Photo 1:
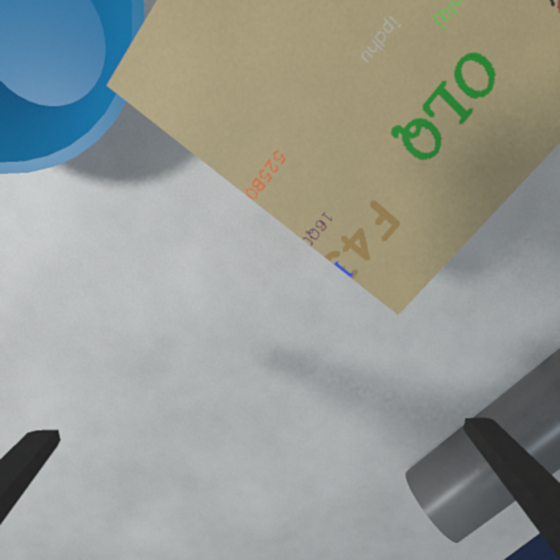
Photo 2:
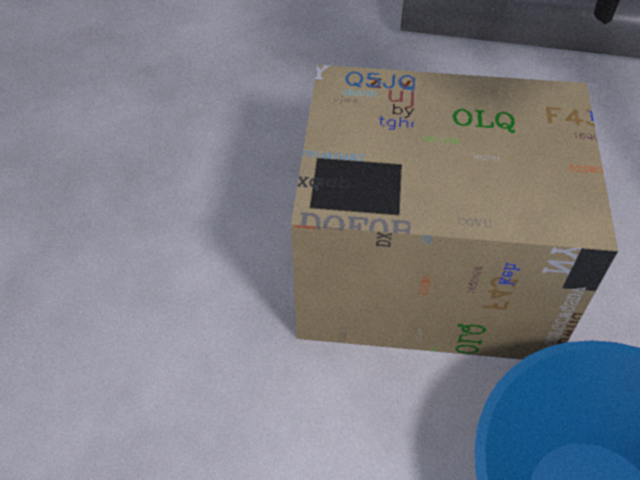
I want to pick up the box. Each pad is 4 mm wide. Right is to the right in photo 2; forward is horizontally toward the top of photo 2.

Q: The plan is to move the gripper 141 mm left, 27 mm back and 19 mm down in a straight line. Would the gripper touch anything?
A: Yes.
